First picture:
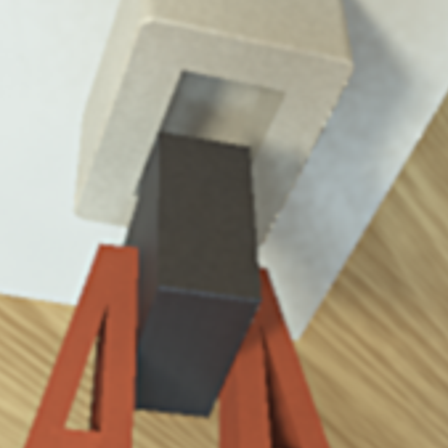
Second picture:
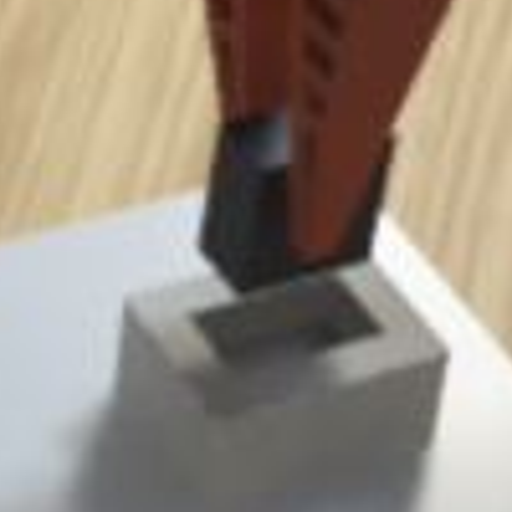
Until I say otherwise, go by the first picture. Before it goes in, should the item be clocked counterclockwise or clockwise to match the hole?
clockwise
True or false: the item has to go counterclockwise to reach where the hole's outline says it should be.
False.
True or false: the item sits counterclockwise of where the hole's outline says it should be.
True.
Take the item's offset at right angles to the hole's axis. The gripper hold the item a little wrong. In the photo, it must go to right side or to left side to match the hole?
Right side
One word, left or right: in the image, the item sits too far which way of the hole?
left
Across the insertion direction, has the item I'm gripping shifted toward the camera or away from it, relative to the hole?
It has shifted toward the camera.
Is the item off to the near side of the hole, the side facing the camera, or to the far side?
near
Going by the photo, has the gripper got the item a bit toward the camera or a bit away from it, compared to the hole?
A bit toward the camera, 1.1 mm.
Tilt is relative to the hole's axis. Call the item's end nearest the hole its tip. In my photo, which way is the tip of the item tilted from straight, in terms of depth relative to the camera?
Away from the camera
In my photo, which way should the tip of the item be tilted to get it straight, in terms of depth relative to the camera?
Toward the camera
